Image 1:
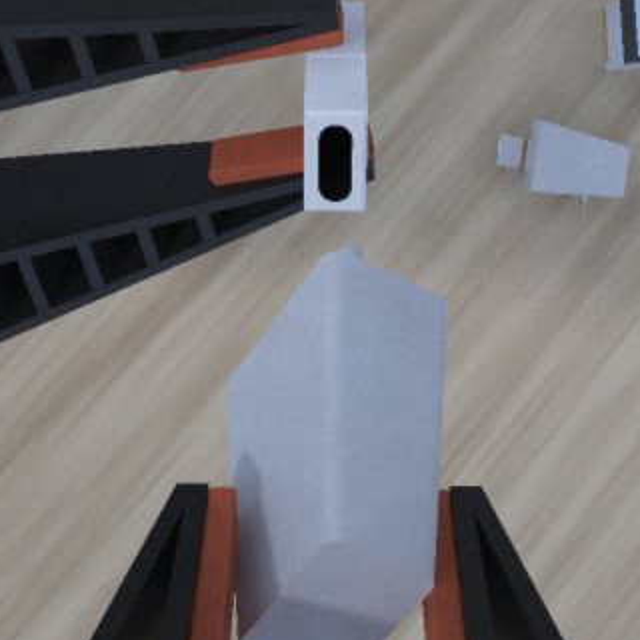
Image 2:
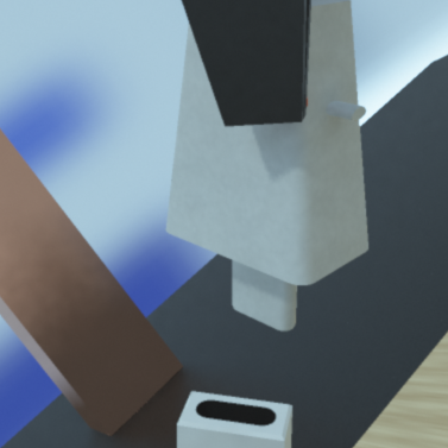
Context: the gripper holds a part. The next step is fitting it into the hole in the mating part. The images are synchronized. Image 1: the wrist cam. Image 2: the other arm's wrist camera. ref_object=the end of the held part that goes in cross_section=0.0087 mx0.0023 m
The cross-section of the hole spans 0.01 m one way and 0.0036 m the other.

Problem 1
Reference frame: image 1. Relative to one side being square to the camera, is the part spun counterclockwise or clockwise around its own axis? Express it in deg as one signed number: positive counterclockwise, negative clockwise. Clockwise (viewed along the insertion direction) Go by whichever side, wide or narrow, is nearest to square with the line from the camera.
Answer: -30
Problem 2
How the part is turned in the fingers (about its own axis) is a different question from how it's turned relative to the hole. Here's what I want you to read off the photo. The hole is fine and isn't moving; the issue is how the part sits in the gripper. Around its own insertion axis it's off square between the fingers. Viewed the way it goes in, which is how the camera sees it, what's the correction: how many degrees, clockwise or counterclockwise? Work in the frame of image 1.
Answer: 30 degrees counterclockwise
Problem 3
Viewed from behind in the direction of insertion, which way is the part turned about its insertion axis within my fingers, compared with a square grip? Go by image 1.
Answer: Clockwise
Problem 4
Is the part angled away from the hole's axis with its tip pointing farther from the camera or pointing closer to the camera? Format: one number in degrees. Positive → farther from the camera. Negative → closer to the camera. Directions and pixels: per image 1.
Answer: 0
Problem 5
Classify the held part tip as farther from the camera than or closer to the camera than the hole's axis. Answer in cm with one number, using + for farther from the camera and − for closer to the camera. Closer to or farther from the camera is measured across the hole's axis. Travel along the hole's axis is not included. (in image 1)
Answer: +0.3
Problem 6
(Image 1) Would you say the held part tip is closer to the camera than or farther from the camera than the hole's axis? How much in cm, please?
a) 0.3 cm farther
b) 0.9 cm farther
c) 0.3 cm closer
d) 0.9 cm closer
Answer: a
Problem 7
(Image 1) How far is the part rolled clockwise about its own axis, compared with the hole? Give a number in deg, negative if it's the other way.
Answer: +30
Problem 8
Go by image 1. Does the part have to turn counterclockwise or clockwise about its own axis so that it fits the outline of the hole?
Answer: counterclockwise
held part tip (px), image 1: (334, 275)
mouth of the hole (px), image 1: (335, 164)
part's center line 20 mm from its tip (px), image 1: (334, 439)
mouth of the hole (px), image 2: (235, 412)
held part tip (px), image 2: (262, 316)
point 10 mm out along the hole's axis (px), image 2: (236, 341)
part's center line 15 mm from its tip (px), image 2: (265, 194)
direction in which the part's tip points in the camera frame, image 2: [-0.01, 0.94, 0.33]
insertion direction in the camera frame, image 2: [-0.01, 0.94, 0.33]
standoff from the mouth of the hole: 1.4 cm
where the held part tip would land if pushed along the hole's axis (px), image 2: (260, 416)
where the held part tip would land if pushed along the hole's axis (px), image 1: (334, 187)
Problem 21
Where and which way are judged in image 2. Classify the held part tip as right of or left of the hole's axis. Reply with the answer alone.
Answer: right
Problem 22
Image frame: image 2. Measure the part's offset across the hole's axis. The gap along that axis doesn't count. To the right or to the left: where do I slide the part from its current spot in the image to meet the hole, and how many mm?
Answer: To the left, 3 mm
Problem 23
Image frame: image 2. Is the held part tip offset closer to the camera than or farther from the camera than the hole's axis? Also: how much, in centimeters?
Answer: 0.1 cm closer
